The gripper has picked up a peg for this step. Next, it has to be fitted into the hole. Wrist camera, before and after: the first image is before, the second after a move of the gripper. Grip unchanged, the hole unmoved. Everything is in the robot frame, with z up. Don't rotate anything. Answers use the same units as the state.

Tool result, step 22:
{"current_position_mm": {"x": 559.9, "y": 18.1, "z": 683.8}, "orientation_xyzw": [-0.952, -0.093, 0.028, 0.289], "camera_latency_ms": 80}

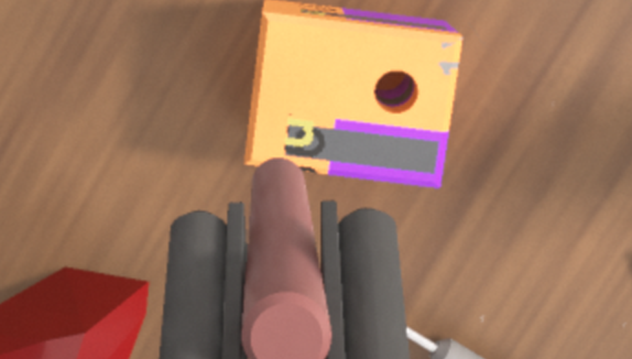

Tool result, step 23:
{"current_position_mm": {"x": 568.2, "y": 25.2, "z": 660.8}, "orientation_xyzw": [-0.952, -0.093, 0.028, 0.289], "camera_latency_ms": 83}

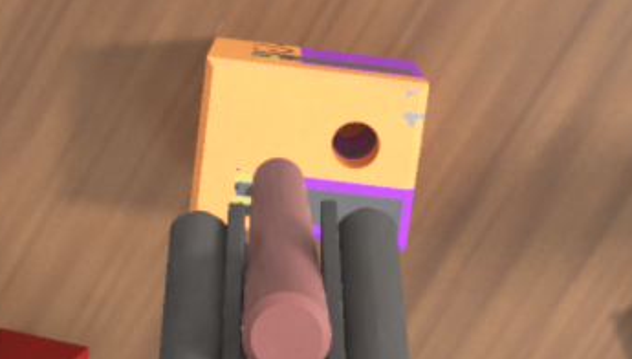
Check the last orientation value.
[-0.952, -0.093, 0.028, 0.289]
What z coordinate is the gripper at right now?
660.8
